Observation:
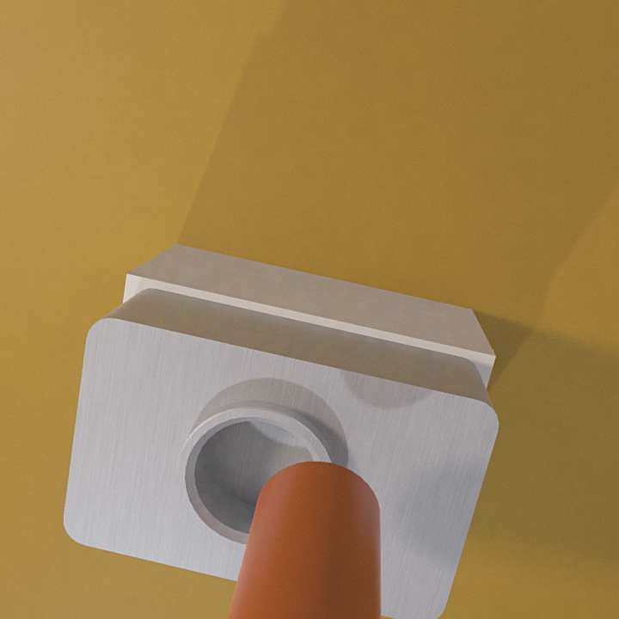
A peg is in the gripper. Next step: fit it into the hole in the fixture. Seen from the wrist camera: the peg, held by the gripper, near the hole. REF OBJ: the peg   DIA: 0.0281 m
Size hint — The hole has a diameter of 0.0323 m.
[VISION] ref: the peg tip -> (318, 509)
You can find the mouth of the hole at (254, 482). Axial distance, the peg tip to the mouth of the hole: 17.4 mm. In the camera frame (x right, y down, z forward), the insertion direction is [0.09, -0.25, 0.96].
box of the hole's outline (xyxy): [192, 424, 317, 538]
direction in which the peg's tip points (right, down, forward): [0.09, -0.35, 0.93]
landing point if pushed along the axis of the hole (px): (324, 473)
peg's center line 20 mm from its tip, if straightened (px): (311, 560)
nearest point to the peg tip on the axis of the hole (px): (242, 518)
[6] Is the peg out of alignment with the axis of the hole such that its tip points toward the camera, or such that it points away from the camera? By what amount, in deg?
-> 6° toward
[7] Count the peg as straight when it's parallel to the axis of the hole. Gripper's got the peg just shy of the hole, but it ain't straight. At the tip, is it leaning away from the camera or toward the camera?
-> Toward
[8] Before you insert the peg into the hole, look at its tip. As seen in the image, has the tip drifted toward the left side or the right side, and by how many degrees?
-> The left side, 2 degrees
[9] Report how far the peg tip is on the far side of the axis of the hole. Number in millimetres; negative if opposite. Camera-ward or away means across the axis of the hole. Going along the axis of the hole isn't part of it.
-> -7.2
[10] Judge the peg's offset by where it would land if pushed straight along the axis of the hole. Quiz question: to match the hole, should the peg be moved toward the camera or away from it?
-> Away from it
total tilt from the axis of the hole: 6°
